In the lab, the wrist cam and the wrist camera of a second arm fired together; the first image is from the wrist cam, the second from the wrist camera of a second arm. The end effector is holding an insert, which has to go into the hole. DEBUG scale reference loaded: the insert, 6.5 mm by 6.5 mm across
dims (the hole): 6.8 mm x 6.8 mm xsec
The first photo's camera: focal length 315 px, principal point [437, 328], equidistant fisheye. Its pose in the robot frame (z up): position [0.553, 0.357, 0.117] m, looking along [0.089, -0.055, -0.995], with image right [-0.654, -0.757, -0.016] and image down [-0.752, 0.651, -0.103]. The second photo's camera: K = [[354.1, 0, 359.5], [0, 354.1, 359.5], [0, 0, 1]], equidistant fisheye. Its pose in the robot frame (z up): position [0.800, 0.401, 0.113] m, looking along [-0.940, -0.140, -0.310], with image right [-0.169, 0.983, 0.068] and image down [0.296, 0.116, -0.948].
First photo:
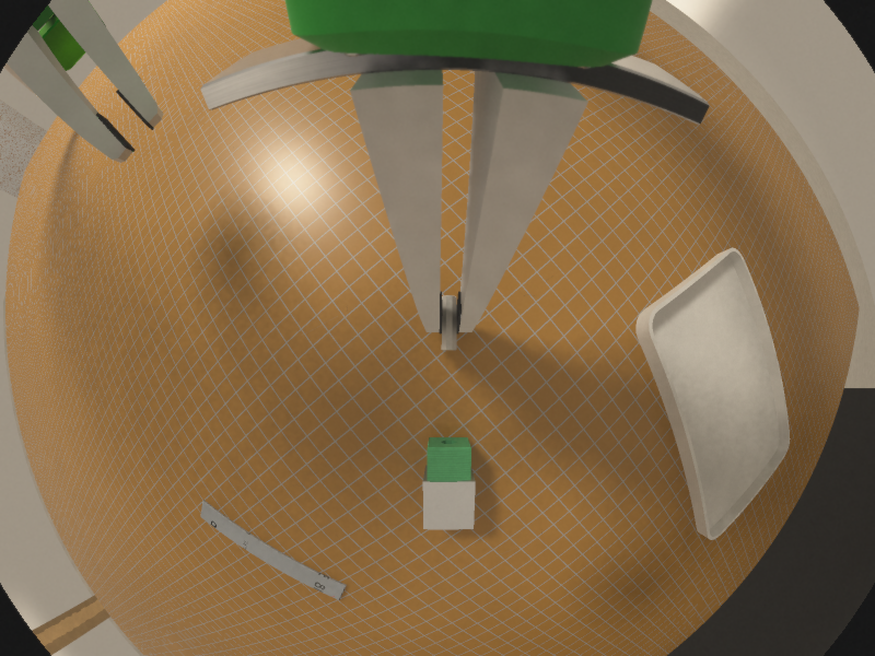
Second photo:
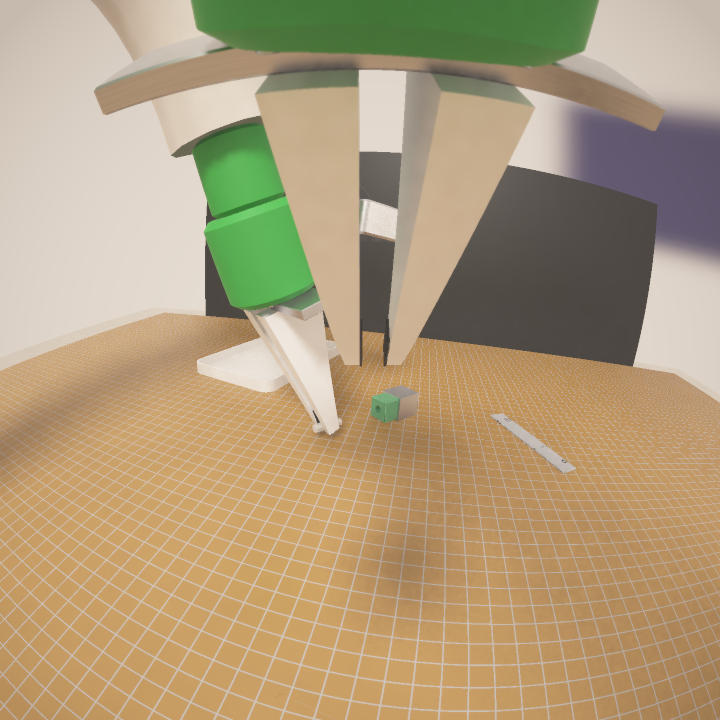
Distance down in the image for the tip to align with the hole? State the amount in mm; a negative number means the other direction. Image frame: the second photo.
0

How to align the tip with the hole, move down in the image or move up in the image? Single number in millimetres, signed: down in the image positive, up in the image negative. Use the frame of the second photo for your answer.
0

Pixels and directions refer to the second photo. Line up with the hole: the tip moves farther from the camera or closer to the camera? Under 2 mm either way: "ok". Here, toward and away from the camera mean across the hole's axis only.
ok

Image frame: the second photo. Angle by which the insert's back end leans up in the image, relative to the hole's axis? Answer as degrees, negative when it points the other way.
-0.3
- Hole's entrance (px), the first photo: [448, 442]
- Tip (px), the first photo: [449, 350]
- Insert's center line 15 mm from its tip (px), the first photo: [449, 316]
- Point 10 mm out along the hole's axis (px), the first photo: [449, 420]
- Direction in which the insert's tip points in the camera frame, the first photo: [0.00, 0.99, -0.11]
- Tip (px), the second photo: [339, 421]
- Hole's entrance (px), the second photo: [378, 409]
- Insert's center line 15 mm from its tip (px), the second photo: [324, 425]
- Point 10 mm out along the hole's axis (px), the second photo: [369, 412]
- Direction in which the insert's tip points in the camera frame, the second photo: [0.77, -0.15, 0.61]
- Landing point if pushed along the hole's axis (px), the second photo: [378, 409]
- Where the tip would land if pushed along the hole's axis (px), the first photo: [448, 442]

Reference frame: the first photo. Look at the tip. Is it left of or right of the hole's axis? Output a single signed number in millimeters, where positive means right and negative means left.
0
